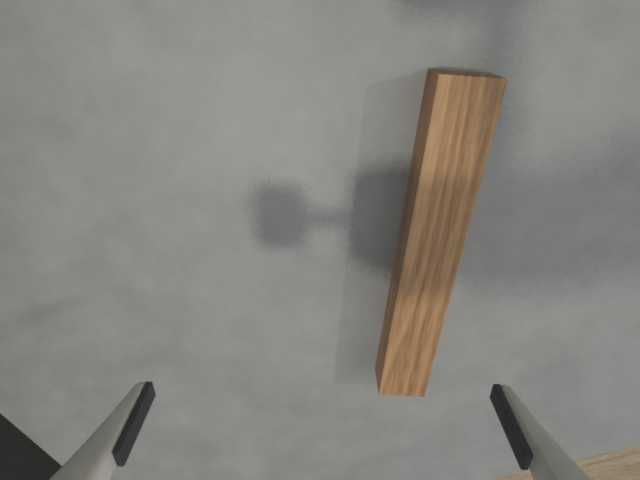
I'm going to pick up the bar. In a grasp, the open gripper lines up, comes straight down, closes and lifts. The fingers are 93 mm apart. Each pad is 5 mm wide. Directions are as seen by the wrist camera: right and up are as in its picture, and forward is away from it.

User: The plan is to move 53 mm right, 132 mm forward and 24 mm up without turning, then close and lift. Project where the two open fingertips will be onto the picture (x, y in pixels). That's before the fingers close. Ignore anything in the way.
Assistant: (332, 268) and (489, 269)

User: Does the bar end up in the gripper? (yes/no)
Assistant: yes

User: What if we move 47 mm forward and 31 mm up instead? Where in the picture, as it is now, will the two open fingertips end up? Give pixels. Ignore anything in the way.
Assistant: (202, 264) and (441, 266)

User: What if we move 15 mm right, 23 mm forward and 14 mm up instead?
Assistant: (227, 322) and (506, 323)

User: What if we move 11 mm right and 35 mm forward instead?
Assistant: (225, 353) and (482, 354)

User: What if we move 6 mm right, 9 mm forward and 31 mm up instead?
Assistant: (186, 273) and (499, 274)
